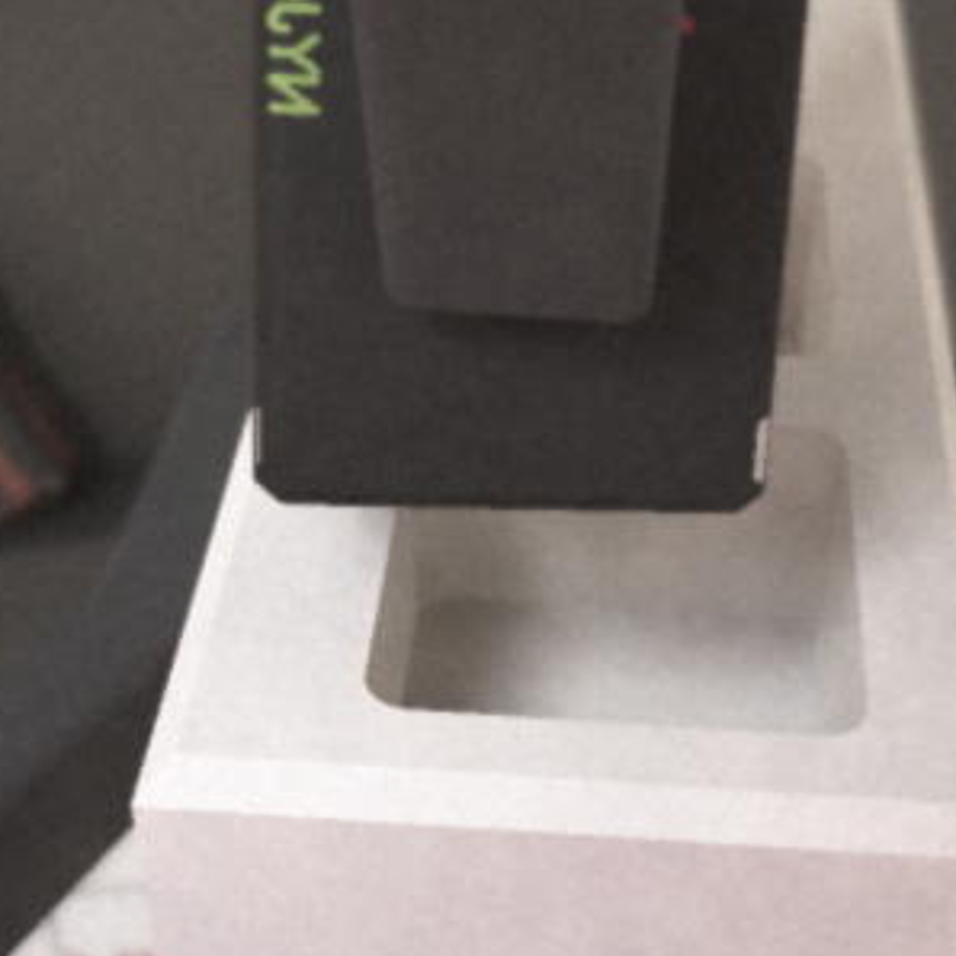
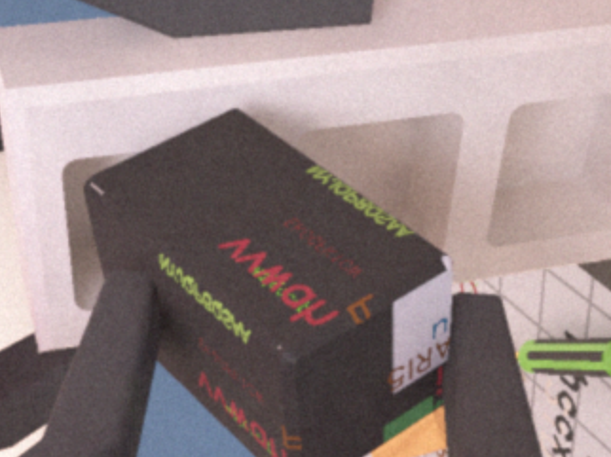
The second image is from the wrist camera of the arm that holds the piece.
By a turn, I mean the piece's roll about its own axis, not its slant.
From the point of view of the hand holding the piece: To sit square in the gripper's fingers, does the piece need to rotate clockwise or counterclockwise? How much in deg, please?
Clockwise, 8°
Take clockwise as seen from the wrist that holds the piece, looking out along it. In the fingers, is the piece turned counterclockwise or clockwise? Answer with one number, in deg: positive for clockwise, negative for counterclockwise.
-8
